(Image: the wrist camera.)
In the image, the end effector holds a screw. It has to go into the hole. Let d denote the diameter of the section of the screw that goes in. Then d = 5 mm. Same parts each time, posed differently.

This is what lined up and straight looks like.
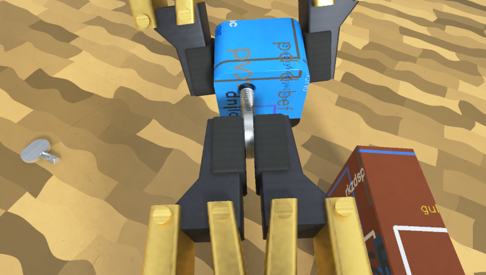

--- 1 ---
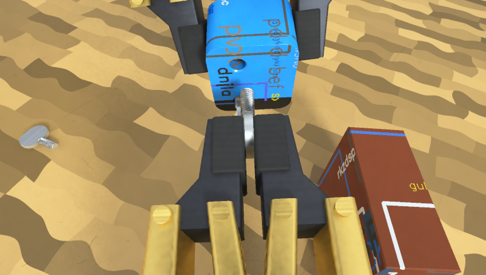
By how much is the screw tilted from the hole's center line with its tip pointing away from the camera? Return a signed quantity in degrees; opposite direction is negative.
0
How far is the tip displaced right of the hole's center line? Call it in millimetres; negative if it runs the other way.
2.9
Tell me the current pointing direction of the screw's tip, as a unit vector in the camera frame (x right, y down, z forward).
[-0.03, -0.87, 0.49]

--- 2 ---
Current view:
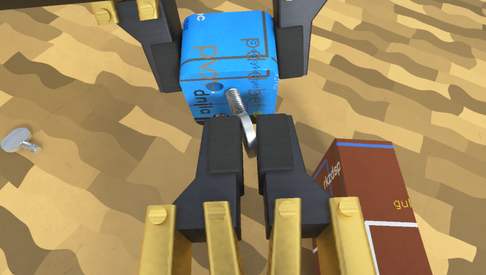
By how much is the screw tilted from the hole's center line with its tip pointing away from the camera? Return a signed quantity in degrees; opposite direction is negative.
2
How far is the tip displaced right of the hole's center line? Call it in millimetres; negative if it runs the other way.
6.1
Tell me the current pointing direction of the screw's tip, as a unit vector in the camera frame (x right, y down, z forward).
[-0.30, -0.86, 0.40]

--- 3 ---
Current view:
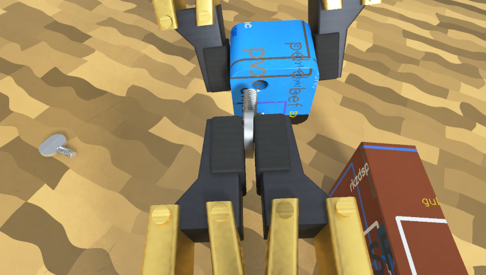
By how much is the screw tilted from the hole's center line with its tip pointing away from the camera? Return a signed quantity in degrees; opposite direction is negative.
2
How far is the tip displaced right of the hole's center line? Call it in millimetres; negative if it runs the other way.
-3.8
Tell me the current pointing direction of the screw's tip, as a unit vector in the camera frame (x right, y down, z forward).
[0.04, -0.85, 0.52]

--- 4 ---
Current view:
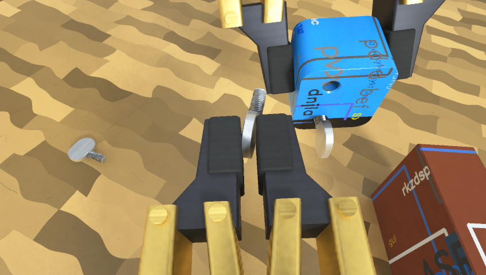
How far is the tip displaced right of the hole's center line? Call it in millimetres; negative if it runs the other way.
-25.3
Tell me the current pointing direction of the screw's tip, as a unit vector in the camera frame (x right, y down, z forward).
[0.22, -0.86, 0.47]

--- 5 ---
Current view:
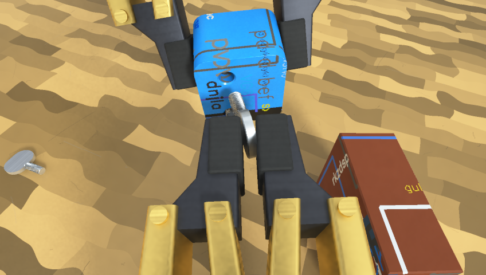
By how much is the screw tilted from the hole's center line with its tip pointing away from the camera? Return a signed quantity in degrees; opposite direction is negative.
5
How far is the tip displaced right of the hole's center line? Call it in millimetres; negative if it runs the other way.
2.3
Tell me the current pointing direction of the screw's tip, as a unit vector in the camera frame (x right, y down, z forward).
[-0.25, -0.78, 0.57]

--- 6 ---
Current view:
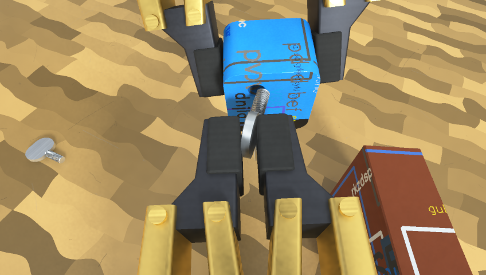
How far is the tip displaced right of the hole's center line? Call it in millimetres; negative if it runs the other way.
2.6
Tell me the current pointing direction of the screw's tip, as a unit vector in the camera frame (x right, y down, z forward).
[0.27, -0.85, 0.45]

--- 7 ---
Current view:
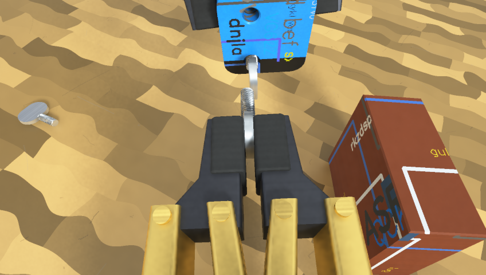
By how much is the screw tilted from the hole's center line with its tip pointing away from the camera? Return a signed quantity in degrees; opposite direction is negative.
-1
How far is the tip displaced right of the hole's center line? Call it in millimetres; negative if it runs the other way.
-2.8
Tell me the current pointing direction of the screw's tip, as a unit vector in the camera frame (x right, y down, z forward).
[-0.02, -0.88, 0.47]
